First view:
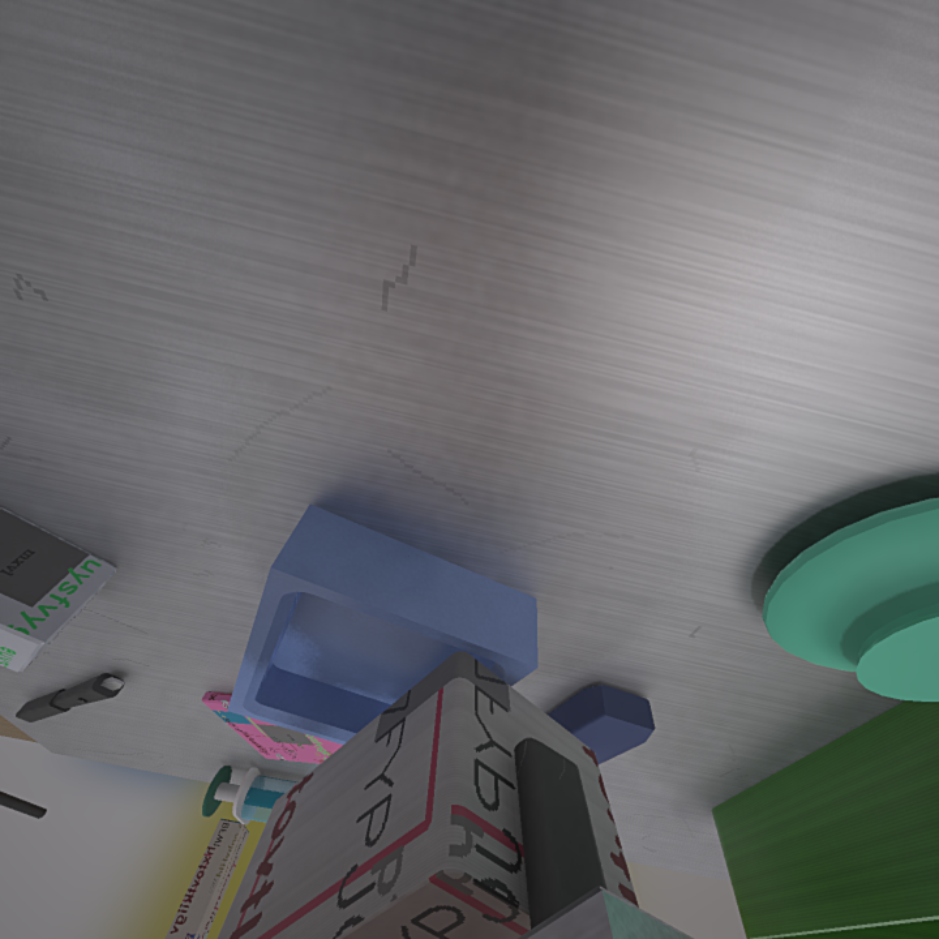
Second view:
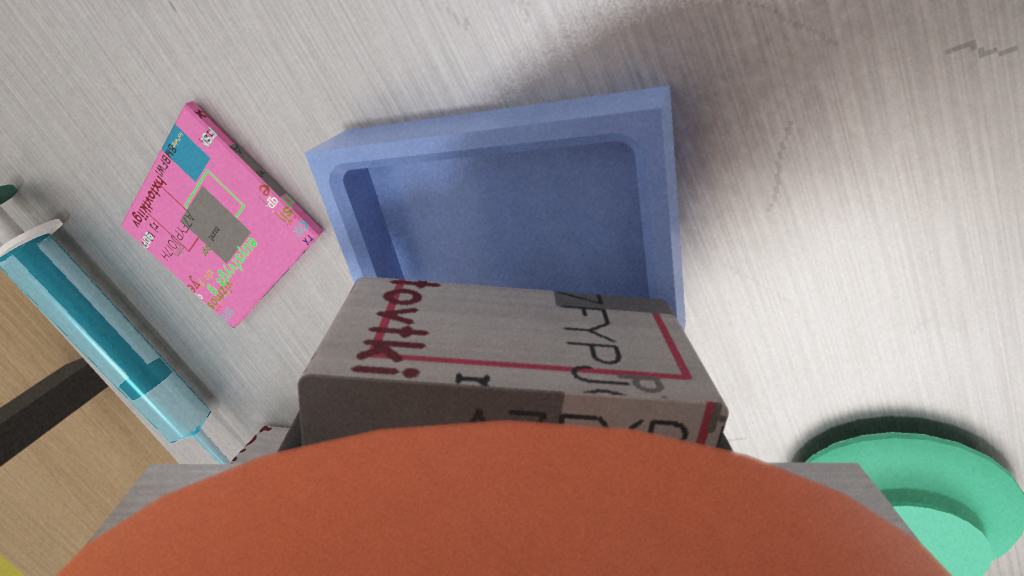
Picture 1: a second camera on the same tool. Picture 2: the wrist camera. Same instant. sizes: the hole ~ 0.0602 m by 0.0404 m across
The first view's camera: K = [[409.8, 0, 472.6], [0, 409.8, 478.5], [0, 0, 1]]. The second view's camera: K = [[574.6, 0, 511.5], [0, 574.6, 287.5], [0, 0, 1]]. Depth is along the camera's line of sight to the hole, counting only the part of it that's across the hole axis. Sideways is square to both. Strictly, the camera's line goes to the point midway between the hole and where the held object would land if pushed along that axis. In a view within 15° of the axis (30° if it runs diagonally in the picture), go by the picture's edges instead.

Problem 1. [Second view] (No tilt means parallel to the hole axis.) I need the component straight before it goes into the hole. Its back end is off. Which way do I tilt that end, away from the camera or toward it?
Away from the camera.

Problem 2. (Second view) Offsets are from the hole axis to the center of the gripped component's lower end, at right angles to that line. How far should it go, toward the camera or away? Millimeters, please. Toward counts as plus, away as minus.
+13 mm

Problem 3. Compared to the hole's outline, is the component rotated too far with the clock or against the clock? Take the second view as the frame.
with

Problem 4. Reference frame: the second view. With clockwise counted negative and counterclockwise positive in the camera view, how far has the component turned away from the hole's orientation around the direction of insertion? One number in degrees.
-16°

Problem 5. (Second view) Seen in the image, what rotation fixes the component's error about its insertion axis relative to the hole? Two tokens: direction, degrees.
anticlockwise 16

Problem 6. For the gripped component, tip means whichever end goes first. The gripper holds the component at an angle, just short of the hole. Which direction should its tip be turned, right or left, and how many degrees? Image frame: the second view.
Right, 13 degrees

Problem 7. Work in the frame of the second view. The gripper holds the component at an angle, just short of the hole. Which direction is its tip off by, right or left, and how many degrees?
Left, 13 degrees

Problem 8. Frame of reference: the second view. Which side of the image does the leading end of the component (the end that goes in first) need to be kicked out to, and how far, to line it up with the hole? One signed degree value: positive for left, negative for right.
-13°

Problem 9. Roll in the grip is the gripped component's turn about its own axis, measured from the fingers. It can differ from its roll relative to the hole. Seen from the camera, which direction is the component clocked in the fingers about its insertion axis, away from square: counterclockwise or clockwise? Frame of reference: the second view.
clockwise

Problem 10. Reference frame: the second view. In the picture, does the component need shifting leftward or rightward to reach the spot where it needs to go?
It needs shifting leftward.

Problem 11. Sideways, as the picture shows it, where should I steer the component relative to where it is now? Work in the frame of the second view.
Further left

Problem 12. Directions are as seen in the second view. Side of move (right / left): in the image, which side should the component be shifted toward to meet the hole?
Left
